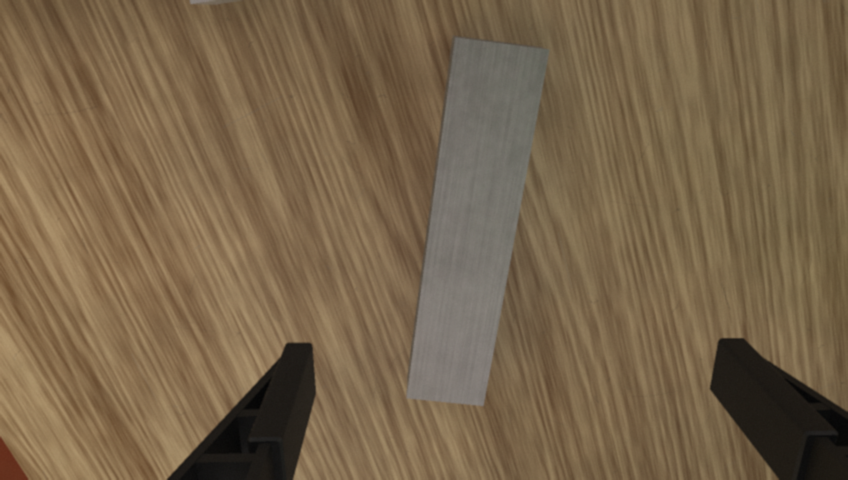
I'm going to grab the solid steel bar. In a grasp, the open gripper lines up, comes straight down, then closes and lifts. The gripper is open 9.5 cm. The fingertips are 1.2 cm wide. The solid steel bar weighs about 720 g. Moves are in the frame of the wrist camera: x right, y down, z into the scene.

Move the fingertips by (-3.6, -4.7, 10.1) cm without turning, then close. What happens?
A finger hits the solid steel bar on the way in.

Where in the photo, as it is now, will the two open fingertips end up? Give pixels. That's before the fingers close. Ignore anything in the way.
(269, 199) and (506, 197)

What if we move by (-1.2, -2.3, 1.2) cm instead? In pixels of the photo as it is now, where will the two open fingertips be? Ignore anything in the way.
(276, 269) and (645, 265)

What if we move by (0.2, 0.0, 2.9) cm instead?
(338, 347) and (672, 344)

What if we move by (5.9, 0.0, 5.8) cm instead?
(522, 332) and (808, 329)
